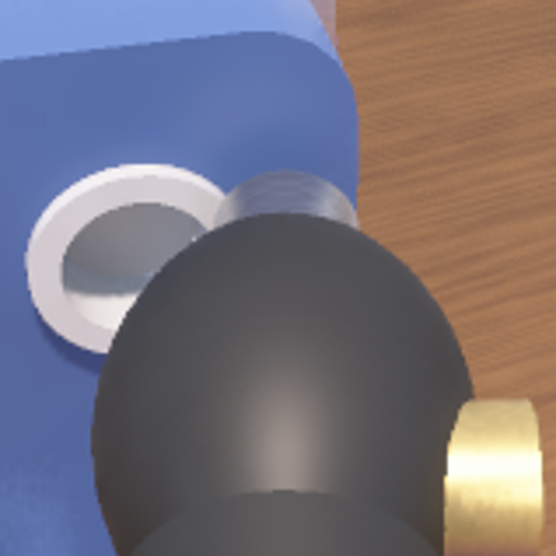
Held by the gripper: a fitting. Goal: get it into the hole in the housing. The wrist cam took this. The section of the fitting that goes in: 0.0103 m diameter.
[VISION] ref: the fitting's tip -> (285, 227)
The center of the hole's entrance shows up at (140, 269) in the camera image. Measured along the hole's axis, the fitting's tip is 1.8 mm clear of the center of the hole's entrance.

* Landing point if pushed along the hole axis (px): (280, 213)

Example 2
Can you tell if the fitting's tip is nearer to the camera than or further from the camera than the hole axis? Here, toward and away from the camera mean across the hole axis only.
Nearer

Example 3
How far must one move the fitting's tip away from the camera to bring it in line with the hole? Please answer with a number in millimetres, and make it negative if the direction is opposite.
1.1

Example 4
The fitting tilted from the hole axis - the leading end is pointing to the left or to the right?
Right

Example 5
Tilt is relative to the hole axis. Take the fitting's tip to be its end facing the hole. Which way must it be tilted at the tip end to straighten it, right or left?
left
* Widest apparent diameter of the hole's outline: 159 px
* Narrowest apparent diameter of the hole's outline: 127 px
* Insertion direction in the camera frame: [-0.23, -0.61, 0.76]
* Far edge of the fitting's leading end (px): (299, 281)
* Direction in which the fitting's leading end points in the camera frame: [-0.02, -0.64, 0.77]
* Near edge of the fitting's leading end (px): (271, 171)
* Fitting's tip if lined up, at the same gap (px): (143, 283)
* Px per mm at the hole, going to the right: 14.1
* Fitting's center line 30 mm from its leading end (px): (285, 539)
